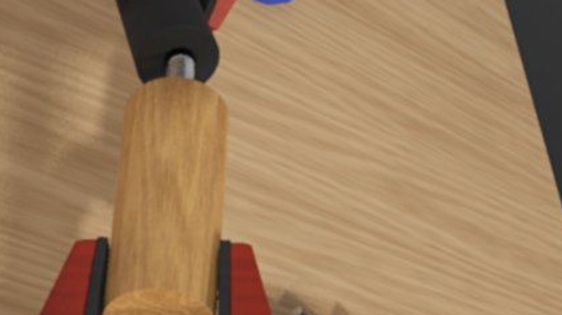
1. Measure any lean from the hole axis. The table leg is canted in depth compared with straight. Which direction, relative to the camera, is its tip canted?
Away from the camera
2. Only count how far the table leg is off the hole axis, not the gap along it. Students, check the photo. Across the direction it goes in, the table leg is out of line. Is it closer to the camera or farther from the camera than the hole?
Closer
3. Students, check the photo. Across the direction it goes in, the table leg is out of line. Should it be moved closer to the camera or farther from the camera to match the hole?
Farther
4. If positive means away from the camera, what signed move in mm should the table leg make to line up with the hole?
+1 mm
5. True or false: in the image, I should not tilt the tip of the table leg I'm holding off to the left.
False
